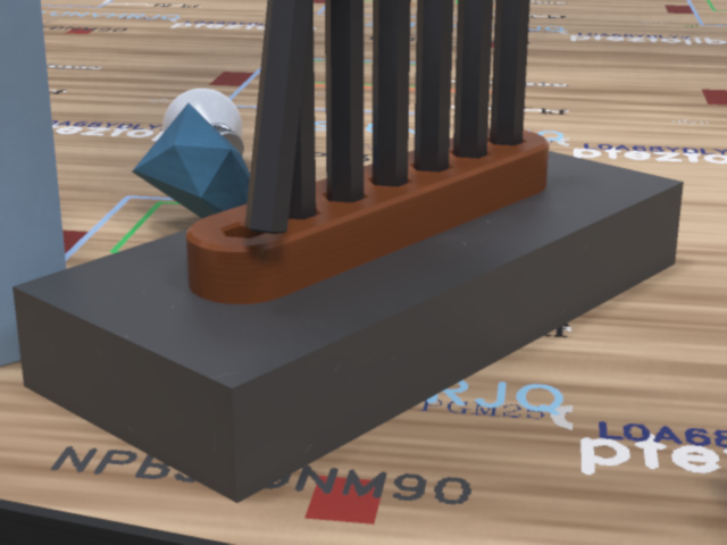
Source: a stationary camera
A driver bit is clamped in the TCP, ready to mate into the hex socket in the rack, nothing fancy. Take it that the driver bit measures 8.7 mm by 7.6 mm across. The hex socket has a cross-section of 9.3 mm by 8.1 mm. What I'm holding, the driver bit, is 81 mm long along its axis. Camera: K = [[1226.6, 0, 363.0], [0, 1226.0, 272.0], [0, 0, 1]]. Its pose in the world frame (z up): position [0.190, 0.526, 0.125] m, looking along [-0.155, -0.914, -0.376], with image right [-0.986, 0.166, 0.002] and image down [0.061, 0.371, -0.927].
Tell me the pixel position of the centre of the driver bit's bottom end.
(265, 231)
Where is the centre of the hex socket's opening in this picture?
(244, 229)
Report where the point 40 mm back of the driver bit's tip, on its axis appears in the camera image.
(286, 26)
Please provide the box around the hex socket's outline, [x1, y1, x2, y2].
[224, 222, 265, 236]
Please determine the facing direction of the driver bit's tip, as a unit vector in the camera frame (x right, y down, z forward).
[-0.11, 0.98, 0.14]
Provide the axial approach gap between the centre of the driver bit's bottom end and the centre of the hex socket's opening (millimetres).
5.0 mm
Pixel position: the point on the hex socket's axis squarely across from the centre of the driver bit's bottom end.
(243, 207)
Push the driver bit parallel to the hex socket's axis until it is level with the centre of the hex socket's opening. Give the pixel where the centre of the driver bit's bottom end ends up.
(266, 254)
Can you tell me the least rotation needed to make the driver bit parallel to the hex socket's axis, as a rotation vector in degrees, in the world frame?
[-13, 9, 0]
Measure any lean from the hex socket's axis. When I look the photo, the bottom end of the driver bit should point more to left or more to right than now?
right
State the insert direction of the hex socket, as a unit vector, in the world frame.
[0.00, 0.00, -1.00]
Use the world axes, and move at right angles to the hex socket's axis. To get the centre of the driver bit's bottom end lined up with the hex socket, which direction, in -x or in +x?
+x
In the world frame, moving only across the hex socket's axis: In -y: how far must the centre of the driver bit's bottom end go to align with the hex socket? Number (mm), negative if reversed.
15.0
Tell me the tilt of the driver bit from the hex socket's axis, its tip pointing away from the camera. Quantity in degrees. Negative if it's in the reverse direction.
-13.2
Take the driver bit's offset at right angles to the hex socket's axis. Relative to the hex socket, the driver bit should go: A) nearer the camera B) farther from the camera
B
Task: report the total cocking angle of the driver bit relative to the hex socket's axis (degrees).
15.2°
